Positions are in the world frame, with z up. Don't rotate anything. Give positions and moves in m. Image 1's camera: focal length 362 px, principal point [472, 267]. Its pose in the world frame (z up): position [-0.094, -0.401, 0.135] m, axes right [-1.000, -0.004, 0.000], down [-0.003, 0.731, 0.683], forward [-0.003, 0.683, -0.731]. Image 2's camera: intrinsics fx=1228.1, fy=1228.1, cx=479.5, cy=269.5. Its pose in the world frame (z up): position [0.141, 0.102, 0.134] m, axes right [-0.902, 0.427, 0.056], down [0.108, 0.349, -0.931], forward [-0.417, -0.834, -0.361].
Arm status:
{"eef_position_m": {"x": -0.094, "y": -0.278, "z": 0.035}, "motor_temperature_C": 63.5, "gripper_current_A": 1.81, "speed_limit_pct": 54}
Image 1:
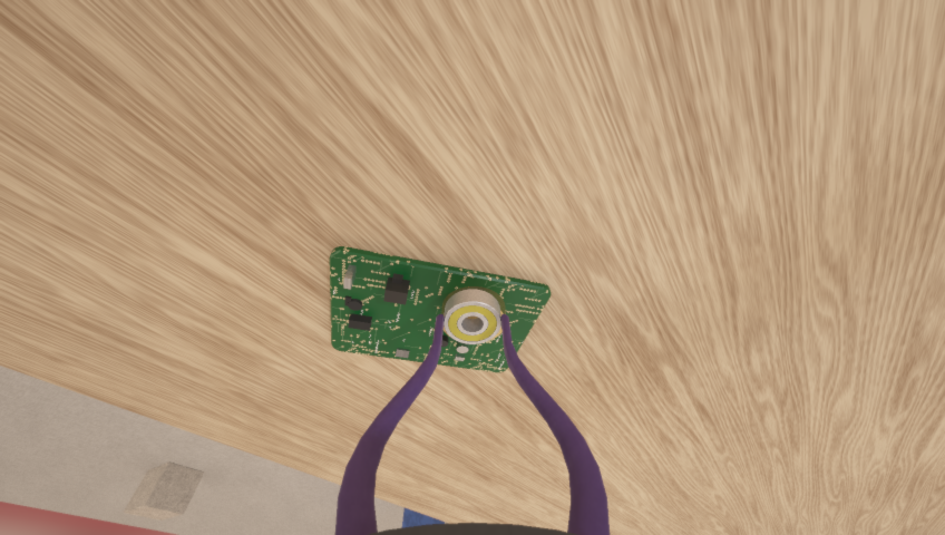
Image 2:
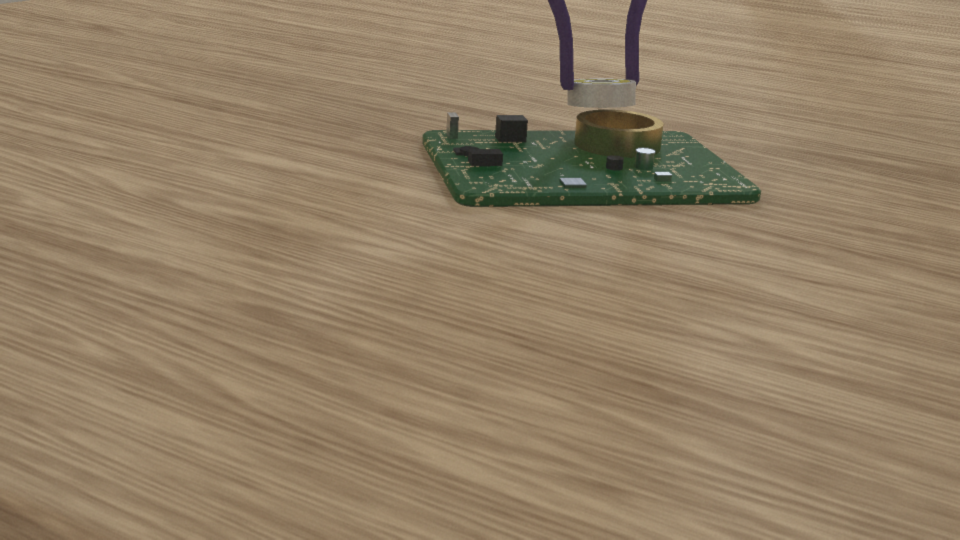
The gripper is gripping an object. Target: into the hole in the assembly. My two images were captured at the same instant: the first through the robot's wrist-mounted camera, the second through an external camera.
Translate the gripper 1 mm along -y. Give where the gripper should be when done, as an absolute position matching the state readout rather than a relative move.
{"x": -0.094, "y": -0.279, "z": 0.035}
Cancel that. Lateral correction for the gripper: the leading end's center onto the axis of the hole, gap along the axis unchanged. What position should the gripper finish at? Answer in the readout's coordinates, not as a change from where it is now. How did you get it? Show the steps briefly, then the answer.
Now at {"x": -0.094, "y": -0.278, "z": 0.035}
Move by {"x": -0.001, "y": 0.013, "z": 0.000}
x: -0.094 - 0.001 = -0.095
y: -0.278 + 0.013 = -0.265
z: 0.035 + 0.000 = 0.035
So: {"x": -0.095, "y": -0.265, "z": 0.035}
